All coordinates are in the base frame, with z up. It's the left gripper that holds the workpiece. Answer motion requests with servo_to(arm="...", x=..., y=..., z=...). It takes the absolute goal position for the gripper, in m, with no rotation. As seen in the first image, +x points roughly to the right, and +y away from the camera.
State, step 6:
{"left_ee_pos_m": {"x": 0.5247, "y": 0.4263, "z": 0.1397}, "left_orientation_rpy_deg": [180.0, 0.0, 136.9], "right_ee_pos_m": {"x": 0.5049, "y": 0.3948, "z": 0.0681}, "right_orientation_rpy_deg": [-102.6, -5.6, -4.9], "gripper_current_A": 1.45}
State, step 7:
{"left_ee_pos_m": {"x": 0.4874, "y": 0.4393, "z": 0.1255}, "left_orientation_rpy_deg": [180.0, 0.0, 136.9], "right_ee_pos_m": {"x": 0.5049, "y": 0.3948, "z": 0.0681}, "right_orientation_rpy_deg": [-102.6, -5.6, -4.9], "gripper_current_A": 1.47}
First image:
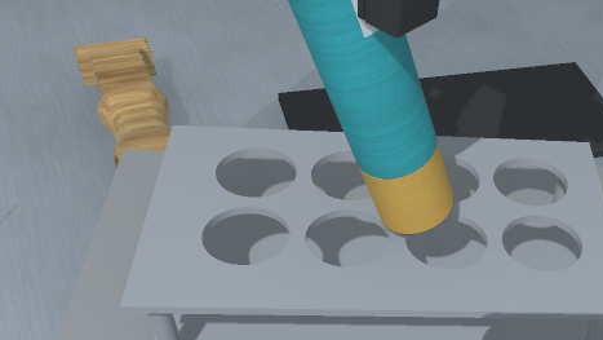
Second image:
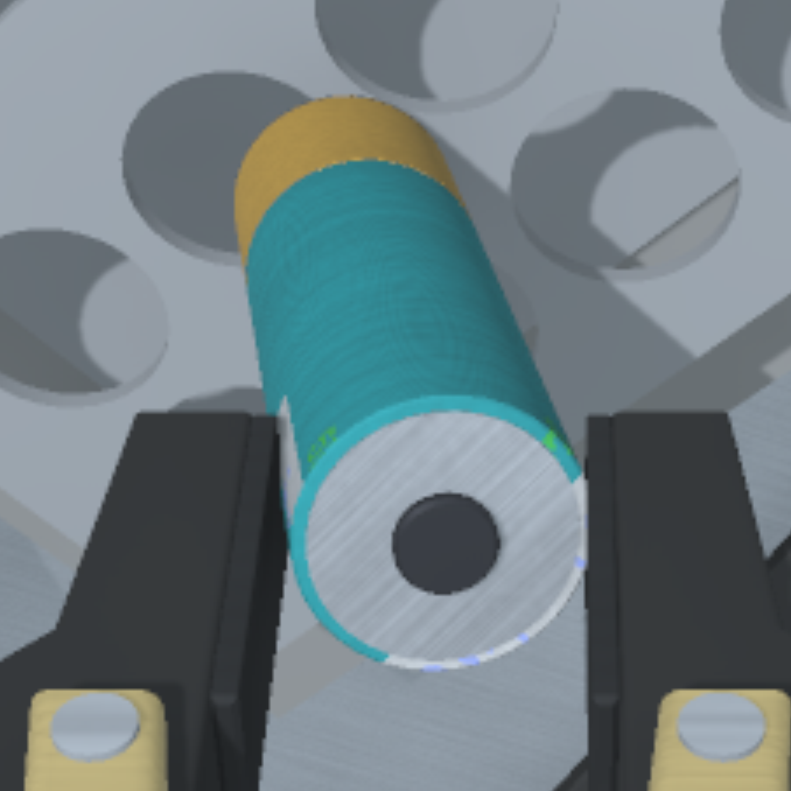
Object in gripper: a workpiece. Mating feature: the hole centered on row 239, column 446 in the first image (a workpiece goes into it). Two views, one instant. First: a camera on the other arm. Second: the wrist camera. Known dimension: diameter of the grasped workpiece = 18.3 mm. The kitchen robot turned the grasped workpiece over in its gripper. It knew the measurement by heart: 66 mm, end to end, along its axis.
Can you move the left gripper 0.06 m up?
servo_to(arm="left", x=0.4874, y=0.4393, z=0.1855)

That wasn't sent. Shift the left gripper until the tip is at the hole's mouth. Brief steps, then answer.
Now at {"x": 0.4874, "y": 0.4393, "z": 0.1255}
Move by {"x": 0.0070, "y": -0.0061, "z": -0.0047}
x: 0.4874 + 0.0070 = 0.4944
y: 0.4393 - 0.0061 = 0.4332
z: 0.1255 - 0.0047 = 0.1208
So: servo_to(arm="left", x=0.4944, y=0.4332, z=0.1208)

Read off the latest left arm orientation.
[180.0, 0.0, 136.9]
